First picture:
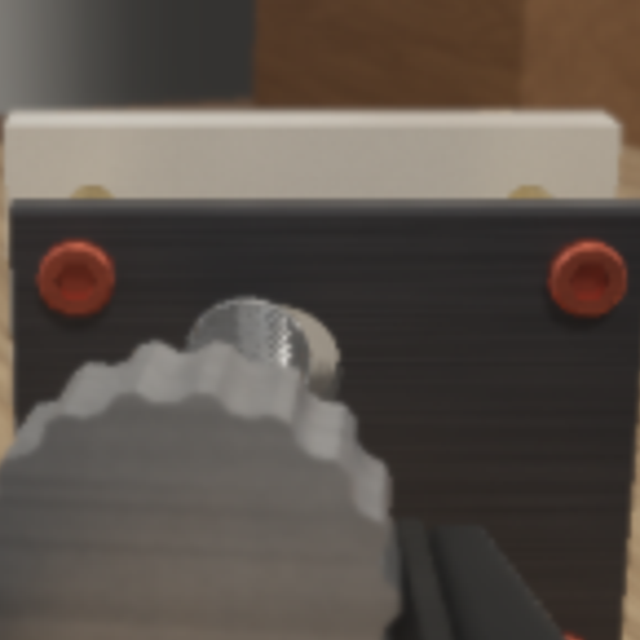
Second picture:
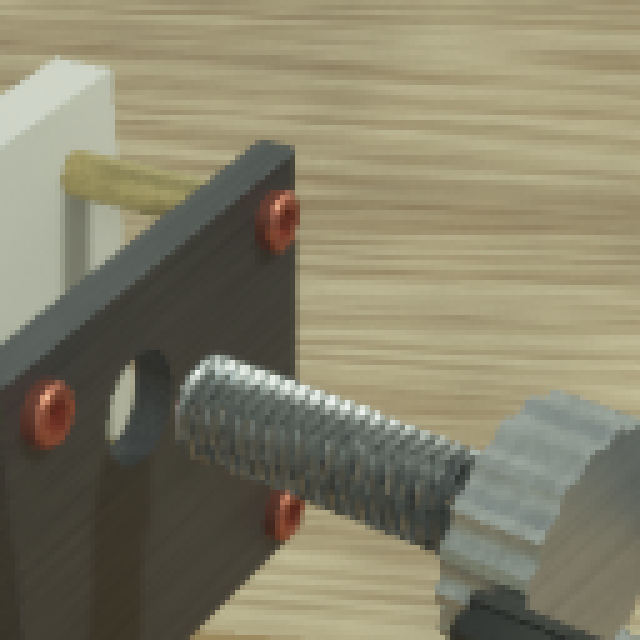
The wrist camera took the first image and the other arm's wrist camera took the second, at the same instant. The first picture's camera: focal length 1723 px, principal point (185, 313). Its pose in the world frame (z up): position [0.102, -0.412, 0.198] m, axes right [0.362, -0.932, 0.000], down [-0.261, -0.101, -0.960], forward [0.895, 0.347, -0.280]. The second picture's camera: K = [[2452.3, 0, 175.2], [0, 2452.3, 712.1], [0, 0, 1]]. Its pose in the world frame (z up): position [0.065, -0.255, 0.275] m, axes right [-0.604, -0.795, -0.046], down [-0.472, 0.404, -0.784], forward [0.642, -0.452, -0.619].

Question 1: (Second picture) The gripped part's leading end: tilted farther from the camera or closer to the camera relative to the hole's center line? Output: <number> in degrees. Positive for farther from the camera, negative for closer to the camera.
5.8
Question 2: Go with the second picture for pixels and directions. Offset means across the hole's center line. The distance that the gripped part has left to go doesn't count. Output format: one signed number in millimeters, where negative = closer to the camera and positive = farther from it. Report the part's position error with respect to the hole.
-4
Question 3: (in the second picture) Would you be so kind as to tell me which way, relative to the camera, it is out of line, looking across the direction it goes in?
Toward the camera
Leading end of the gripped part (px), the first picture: (249, 357)
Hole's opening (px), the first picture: (272, 372)
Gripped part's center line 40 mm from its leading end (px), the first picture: (180, 582)
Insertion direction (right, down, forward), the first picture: [0.00, -0.28, 0.96]
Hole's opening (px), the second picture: (140, 408)
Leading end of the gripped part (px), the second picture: (204, 404)
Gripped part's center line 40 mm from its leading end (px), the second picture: (577, 549)
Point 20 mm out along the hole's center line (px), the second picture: (324, 460)
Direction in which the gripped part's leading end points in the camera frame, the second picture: [-0.78, -0.37, 0.51]
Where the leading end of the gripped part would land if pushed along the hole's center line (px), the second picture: (125, 382)
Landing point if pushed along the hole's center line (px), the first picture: (245, 324)
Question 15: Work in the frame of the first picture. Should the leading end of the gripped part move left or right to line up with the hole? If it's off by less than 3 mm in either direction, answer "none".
none
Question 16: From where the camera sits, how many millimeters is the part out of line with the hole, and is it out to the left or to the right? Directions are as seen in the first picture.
2 mm, to the left
